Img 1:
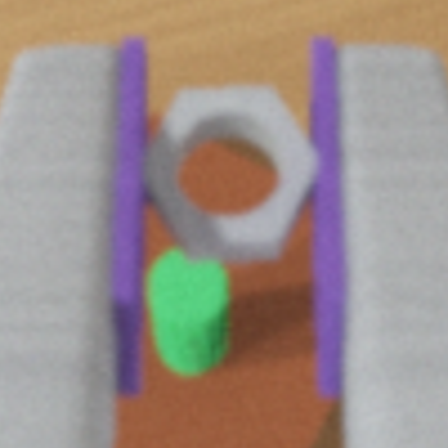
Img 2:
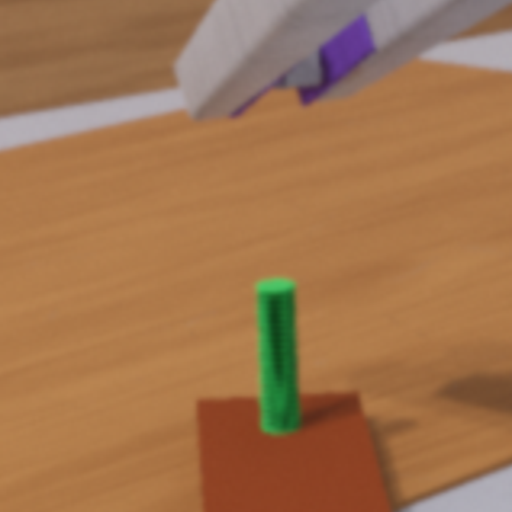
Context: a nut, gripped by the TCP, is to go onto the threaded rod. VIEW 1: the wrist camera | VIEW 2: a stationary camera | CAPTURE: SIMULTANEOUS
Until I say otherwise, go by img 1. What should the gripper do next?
Move the nut 3.0 mm to the left. Then push it straight on.
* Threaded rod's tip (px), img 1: [188, 285]
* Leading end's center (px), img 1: [229, 187]
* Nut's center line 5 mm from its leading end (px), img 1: [229, 164]
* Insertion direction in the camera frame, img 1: [0.00, 0.39, 0.92]
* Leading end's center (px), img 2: [284, 83]
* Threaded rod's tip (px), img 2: [275, 283]
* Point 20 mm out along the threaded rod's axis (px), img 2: [270, 147]
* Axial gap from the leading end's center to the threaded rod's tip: 28.8 mm
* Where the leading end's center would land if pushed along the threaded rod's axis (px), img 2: [292, 280]
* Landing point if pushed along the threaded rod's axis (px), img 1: [228, 281]
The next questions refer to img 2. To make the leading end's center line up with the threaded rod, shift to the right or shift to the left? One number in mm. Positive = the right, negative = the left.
-2.4
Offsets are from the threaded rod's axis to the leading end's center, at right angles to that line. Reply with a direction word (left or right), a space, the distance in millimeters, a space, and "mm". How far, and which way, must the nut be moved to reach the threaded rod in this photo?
left 2.4 mm
